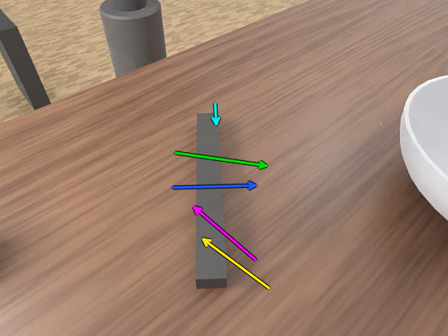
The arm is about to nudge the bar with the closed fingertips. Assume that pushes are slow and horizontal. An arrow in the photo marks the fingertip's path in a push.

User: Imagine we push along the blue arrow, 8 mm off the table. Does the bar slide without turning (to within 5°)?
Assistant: No
